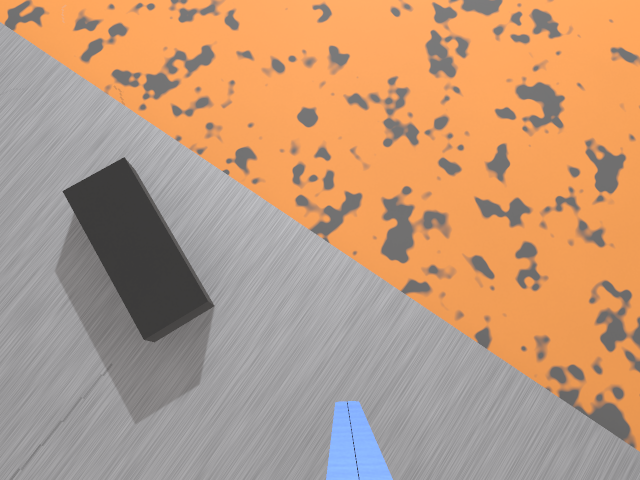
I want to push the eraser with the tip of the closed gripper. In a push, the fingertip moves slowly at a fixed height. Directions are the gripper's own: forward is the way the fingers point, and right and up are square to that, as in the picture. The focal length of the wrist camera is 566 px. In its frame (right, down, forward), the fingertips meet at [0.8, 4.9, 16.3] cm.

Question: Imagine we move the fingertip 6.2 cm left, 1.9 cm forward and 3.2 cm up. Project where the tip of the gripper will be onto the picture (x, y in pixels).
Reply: [136, 288]

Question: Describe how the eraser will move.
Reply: It slides, and turns clockwise by about 20° (seen from above).

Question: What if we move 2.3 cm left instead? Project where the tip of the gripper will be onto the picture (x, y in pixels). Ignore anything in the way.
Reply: [265, 412]

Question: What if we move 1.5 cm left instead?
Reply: [294, 411]

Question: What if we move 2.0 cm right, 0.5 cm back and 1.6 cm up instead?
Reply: [420, 368]

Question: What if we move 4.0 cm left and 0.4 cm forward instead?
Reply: [210, 406]

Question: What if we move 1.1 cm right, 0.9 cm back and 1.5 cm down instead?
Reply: [388, 474]
